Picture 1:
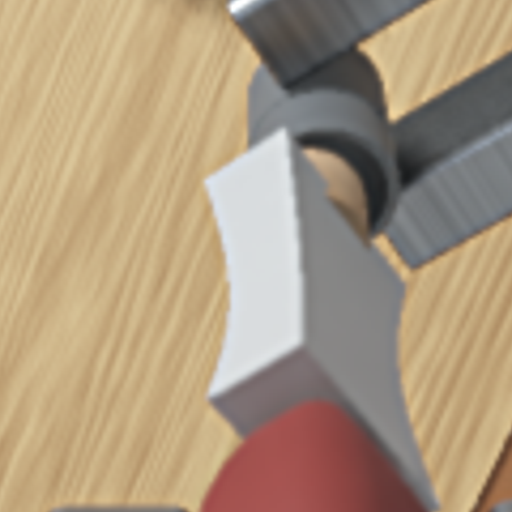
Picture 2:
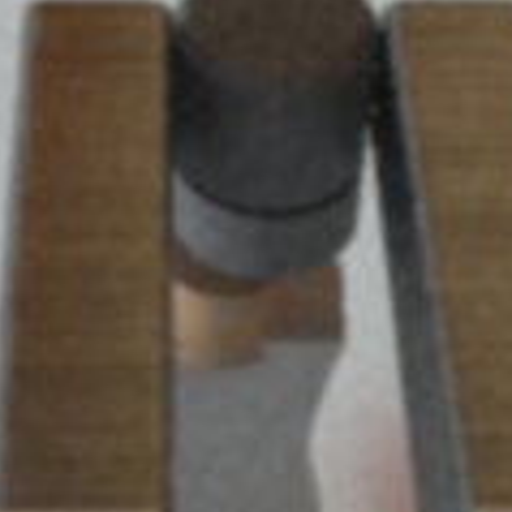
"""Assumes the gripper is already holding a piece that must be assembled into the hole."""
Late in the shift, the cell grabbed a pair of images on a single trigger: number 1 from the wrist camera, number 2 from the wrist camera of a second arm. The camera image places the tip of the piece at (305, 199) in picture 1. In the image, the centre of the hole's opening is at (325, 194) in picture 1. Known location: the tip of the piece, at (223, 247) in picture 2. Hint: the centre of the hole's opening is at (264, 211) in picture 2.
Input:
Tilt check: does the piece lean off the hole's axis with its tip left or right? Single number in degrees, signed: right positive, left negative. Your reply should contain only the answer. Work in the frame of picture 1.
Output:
0
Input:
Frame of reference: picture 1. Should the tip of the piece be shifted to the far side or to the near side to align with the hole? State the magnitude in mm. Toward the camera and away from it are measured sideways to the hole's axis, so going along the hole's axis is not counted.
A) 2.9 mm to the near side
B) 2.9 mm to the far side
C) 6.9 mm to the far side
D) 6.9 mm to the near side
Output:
B
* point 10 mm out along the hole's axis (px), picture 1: (330, 240)
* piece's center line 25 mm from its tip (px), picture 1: (316, 325)
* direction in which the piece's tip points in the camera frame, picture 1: [-0.03, -0.68, 0.74]
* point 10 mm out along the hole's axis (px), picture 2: (260, 282)
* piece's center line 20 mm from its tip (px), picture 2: (219, 379)
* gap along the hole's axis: 5.8 mm
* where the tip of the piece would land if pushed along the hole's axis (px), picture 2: (225, 205)
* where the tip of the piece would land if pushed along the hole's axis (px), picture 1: (303, 174)
